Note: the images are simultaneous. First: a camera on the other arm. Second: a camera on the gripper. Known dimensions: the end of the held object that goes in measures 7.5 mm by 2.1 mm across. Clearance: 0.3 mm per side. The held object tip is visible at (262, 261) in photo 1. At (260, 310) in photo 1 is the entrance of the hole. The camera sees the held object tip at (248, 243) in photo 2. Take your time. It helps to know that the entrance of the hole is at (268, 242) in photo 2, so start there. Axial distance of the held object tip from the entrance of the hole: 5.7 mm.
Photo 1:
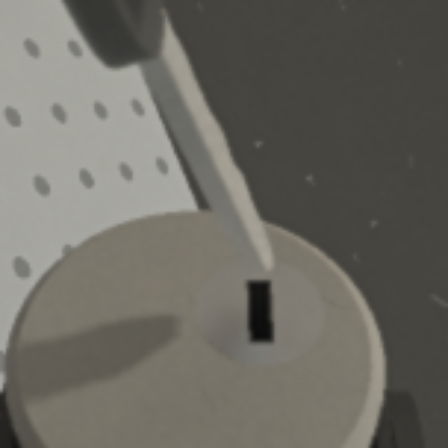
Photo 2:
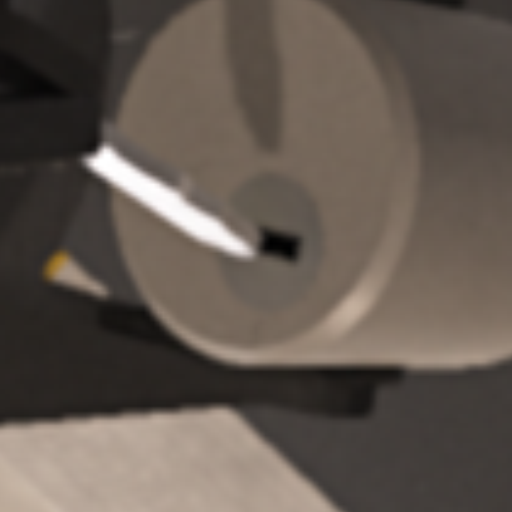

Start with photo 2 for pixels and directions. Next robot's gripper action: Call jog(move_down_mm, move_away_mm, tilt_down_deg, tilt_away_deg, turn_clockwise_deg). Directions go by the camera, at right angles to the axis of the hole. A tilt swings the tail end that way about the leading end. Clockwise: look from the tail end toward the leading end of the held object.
jog(-0.3, 2.1, 19, 4, 2)
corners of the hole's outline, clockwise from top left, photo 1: (246, 280), (271, 280), (274, 342), (248, 342)
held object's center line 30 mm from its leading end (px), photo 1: (154, 37)
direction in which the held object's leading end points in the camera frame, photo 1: [0.33, 0.54, 0.78]
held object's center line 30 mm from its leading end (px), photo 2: (60, 113)
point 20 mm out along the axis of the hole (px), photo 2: (130, 232)
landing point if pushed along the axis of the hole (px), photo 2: (285, 246)
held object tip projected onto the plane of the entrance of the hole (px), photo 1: (259, 293)
